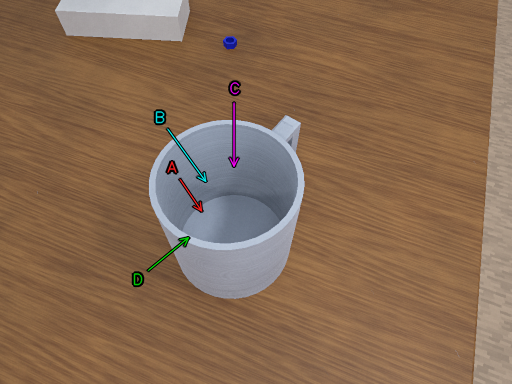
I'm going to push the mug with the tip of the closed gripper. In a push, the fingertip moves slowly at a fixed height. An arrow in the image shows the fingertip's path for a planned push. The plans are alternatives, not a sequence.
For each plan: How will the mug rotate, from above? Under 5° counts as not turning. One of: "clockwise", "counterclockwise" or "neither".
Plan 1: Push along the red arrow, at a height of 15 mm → counterclockwise
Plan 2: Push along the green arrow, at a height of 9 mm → clockwise
